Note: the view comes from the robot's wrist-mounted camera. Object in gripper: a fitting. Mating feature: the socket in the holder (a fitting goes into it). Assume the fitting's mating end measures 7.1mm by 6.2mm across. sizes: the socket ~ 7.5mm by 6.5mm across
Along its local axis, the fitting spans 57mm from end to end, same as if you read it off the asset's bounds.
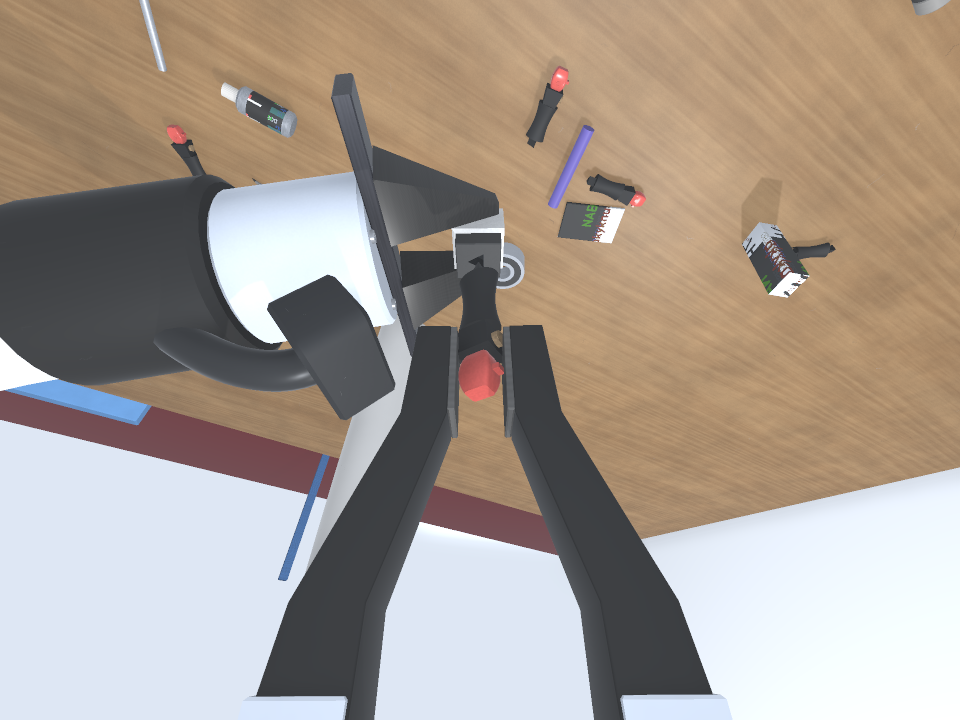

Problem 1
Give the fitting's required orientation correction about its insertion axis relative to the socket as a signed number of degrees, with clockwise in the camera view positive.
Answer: 32°
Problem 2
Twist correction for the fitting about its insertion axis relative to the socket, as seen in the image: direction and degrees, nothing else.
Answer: clockwise 32°
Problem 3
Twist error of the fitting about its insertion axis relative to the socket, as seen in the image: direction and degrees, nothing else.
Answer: counterclockwise 32°
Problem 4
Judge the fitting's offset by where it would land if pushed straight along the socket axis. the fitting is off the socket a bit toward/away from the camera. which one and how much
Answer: toward, 4.7 mm
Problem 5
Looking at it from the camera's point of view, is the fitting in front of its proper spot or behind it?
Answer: front
